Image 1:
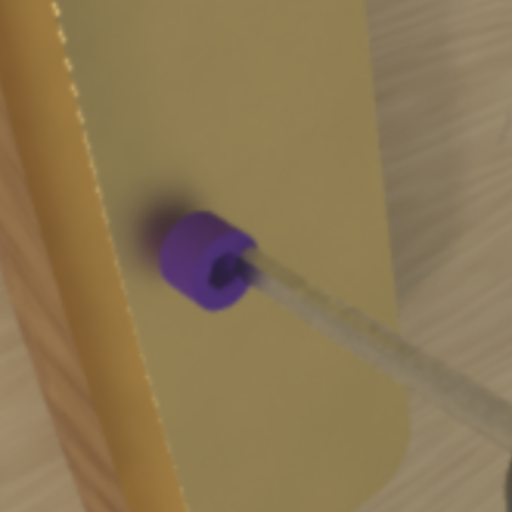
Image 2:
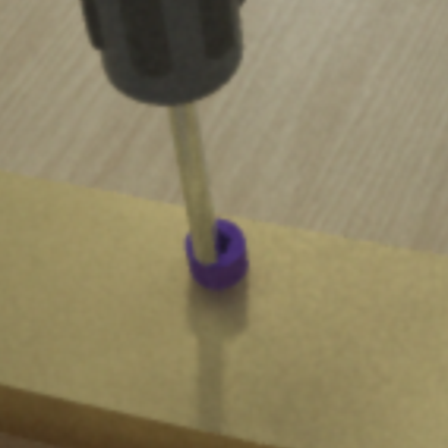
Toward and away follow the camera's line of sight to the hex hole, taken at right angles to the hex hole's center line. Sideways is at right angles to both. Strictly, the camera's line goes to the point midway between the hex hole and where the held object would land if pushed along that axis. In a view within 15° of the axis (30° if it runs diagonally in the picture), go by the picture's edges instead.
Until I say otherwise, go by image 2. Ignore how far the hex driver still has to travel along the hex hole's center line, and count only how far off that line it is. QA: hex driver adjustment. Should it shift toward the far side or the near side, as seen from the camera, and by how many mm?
Far side, 2.4 mm

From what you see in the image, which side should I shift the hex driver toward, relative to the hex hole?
The right

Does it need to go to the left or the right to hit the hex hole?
right
